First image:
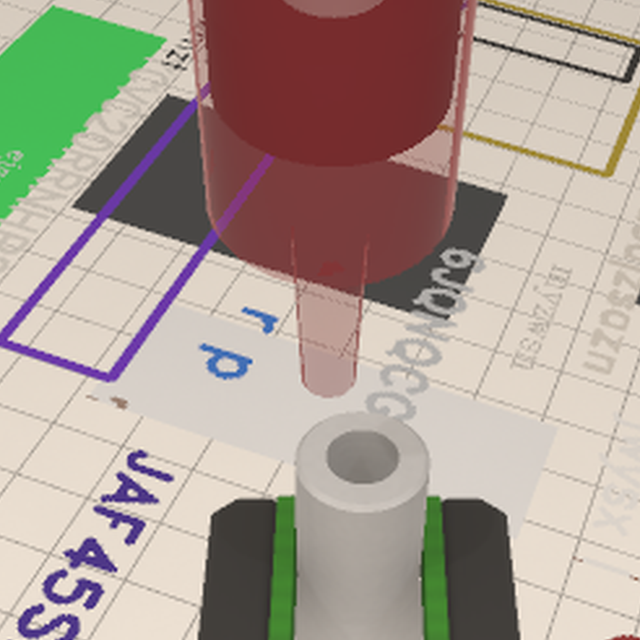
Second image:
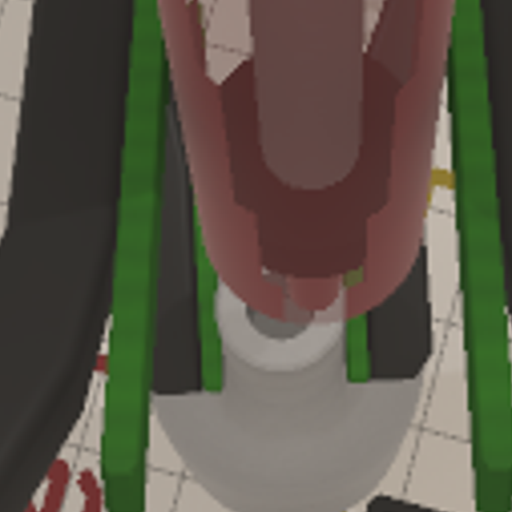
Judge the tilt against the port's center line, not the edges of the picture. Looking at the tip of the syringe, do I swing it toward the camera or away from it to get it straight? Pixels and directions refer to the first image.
Toward
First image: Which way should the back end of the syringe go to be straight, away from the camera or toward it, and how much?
Away from the camera, 6 degrees.
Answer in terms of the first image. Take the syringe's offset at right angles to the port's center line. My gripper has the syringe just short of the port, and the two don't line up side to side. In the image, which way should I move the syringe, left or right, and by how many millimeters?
Right, 2.5 mm
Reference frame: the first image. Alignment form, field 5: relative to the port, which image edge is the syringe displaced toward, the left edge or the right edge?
Left edge
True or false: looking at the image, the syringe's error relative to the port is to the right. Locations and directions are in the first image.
False
